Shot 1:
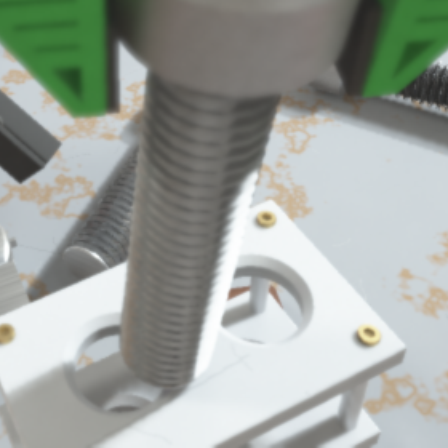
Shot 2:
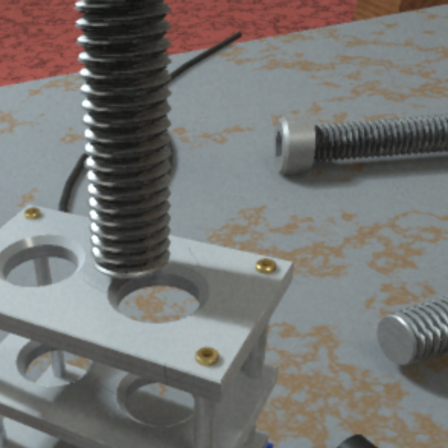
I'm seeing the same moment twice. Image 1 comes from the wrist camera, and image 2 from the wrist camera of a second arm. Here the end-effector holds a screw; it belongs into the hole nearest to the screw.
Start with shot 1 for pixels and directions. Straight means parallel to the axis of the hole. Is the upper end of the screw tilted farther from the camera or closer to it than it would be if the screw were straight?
closer

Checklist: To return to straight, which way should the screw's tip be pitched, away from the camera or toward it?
The tip should be pitched 5° toward the camera.

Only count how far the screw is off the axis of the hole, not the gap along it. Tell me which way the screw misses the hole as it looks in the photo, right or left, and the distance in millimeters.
Right, 9.7 millimeters

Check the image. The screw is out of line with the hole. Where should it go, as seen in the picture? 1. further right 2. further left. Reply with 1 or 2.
2

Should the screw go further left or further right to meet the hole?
left

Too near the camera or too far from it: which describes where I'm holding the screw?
Too far from it.

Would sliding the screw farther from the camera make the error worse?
Yes

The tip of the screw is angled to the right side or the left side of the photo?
It is angled to the left side.

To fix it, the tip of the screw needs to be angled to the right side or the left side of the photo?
It needs to be angled to the right side.

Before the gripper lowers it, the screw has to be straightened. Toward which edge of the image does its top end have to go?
Left
